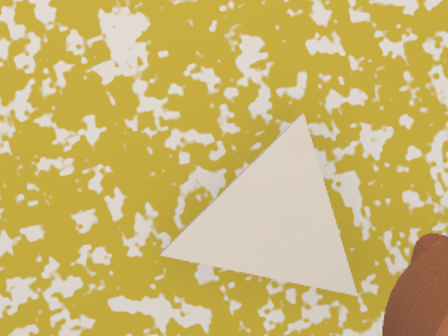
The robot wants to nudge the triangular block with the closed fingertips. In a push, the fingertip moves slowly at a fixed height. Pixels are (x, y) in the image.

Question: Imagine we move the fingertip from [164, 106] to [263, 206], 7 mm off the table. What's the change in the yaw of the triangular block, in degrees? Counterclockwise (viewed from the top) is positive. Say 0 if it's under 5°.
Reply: 0
